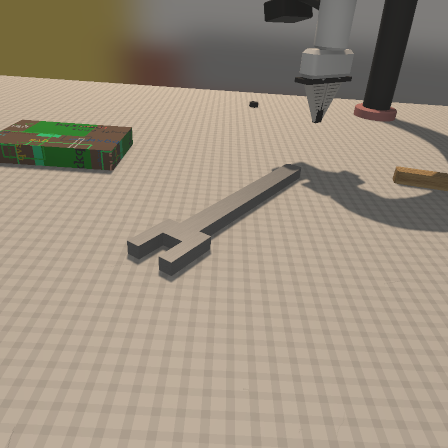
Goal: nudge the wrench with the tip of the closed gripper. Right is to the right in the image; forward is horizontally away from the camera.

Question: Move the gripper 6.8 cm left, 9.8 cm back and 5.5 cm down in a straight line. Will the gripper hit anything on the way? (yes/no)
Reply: yes
